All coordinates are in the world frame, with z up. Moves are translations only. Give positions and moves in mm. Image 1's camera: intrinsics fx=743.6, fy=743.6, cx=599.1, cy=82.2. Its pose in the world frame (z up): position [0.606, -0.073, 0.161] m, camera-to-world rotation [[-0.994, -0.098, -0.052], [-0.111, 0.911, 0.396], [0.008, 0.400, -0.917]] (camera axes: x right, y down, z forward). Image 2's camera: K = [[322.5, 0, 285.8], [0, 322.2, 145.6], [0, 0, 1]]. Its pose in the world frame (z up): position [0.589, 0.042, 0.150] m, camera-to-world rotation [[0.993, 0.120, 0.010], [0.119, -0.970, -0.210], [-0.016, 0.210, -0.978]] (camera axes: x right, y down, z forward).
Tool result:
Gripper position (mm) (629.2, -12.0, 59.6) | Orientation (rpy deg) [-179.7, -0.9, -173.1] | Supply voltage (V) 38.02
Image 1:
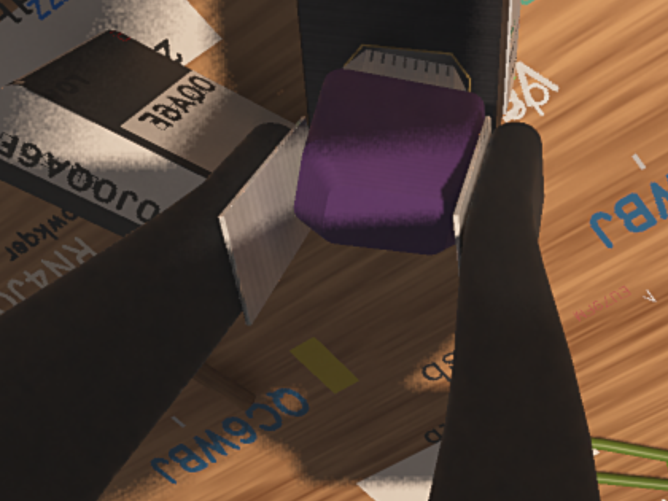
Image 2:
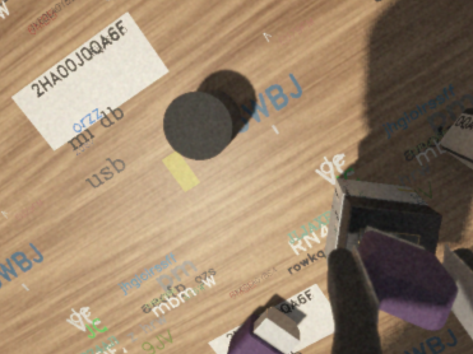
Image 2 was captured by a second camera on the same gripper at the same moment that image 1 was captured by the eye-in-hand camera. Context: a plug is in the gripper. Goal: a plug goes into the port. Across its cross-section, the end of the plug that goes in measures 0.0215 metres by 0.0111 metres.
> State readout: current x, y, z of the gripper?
(629.2, -12.0, 59.6)
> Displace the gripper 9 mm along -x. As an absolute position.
(620.2, -12.0, 59.6)
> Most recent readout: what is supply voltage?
38.02 V
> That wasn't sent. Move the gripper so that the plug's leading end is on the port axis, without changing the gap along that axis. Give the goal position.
(629.2, -12.0, 59.6)
